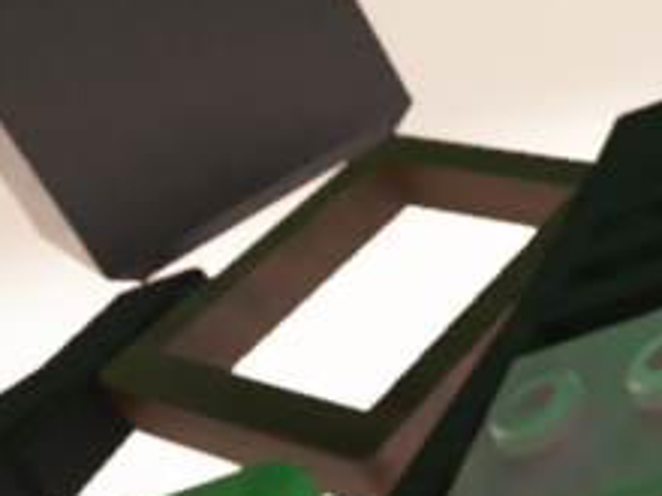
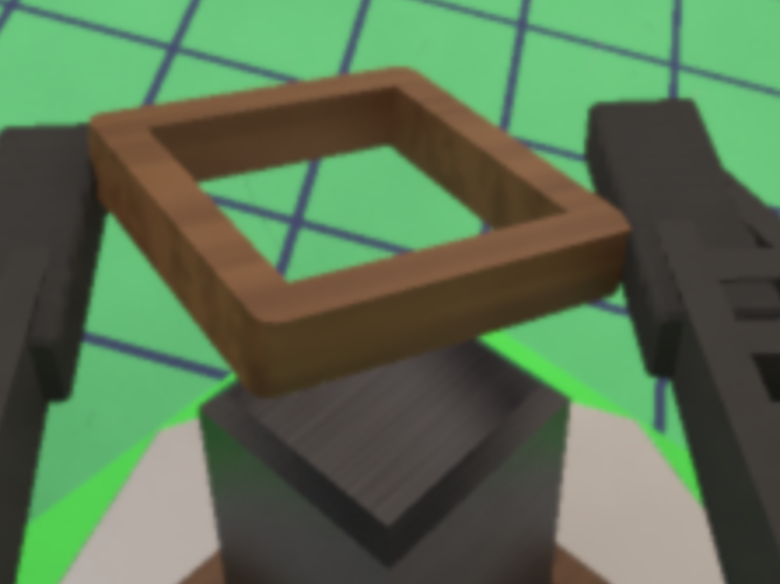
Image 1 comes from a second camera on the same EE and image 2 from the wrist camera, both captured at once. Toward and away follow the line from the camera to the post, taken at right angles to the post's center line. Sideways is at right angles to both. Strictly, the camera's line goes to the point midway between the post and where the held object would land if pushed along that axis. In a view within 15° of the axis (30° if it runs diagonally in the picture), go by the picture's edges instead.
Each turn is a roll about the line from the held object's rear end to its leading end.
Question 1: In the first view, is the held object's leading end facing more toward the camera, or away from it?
Toward
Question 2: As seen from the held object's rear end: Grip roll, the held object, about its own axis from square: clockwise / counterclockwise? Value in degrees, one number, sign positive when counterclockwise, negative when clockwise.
30
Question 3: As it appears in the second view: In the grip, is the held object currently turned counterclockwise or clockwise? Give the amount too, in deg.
Counterclockwise, 30 degrees
